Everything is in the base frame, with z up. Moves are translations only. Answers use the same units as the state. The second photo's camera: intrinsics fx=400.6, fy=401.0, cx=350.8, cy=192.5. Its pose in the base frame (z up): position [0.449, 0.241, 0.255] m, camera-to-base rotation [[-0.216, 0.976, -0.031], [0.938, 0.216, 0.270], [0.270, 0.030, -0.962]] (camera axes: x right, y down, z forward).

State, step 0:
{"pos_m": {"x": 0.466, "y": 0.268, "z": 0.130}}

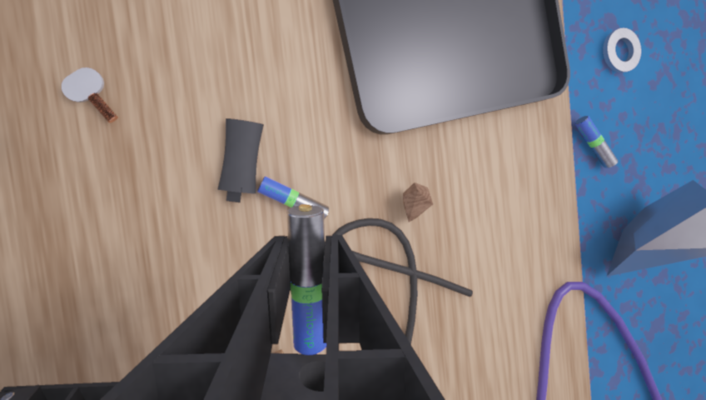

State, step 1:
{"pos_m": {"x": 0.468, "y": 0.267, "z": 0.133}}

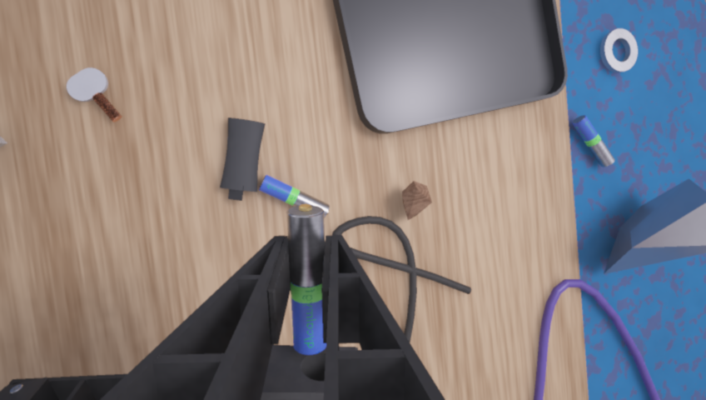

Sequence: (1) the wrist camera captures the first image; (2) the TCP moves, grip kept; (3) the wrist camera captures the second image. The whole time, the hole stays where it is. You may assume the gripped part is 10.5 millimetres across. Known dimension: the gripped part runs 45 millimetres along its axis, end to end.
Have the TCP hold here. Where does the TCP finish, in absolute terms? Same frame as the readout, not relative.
{"x": 0.468, "y": 0.267, "z": 0.133}

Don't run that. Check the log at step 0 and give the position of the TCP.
{"x": 0.466, "y": 0.268, "z": 0.130}
